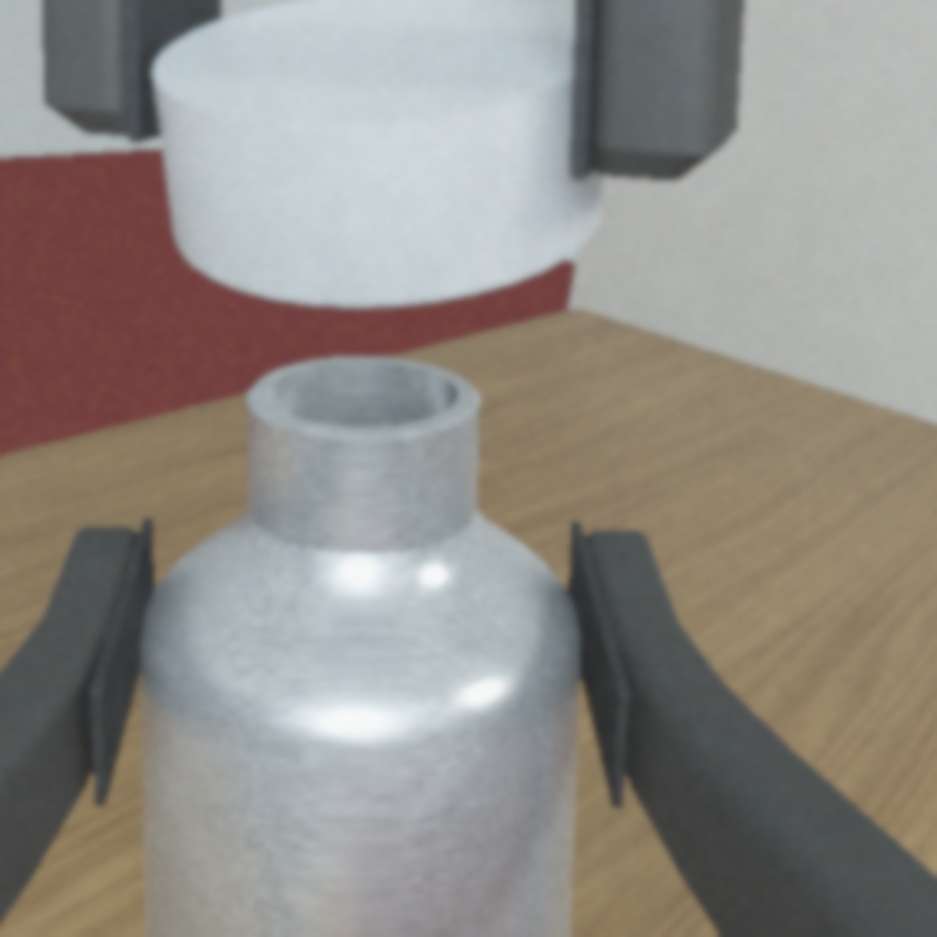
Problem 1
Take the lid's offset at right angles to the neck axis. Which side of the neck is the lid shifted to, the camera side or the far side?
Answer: The camera side, 43.9 mm.
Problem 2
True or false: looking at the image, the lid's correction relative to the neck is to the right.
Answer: False
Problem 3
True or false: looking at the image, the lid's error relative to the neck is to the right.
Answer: True
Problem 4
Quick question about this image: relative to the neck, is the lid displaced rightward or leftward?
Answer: It's displaced rightward.
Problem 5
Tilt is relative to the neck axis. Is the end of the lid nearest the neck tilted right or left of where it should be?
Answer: right
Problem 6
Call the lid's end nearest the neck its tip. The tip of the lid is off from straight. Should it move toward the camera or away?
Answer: toward
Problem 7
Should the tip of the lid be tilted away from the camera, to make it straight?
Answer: No
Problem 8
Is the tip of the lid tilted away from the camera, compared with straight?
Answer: Yes
